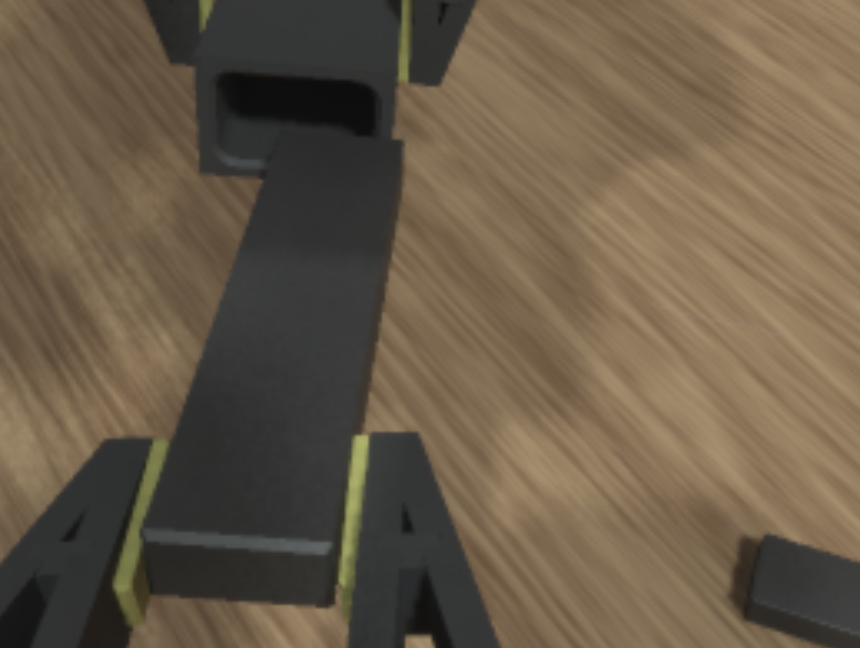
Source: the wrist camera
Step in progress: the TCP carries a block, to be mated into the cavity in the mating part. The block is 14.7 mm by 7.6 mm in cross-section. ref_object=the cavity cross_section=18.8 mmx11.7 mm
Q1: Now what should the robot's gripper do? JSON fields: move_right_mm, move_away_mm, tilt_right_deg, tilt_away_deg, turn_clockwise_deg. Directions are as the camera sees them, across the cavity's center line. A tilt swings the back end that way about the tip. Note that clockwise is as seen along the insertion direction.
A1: {"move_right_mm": -6.2, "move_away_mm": -1.9, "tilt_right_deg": 3, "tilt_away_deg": 1, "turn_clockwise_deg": 2}
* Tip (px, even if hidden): (342, 159)
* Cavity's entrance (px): (295, 125)
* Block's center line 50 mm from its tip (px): (267, 459)
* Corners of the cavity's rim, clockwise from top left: (213, 74), (376, 88), (371, 172), (217, 160)
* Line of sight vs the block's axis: 32 degrees
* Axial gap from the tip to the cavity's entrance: 3 mm
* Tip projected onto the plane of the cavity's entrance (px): (344, 148)
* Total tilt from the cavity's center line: 3 degrees
